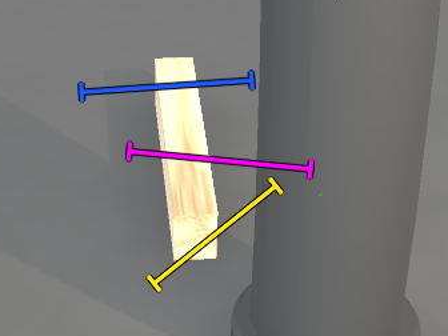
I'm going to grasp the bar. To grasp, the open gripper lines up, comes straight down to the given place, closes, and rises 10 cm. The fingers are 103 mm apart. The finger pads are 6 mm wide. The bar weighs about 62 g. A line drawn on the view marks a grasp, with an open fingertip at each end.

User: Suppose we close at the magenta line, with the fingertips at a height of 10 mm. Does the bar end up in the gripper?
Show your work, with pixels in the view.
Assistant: Open fingertips: [129, 151] and [310, 169]
Way in: clear.
The fingers overlap it by 22 mm from their tips.
Width at the pads: 22 mm
Once gripped, the pads press on it head-on.
Weight: about 62 g
Center of mass: [183, 152], 4 mm horizontally from the middle of where it's gripped
The pads can hold that.
Answer: Yes
